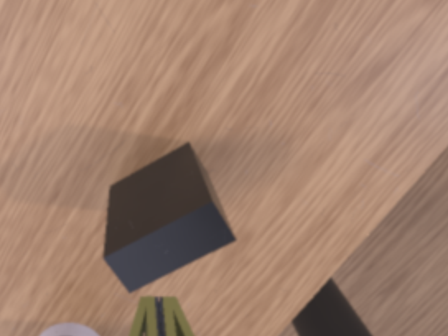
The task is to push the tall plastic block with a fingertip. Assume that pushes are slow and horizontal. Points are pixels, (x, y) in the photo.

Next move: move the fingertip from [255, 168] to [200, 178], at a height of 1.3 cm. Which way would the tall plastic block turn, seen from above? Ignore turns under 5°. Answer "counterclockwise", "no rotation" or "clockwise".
no rotation
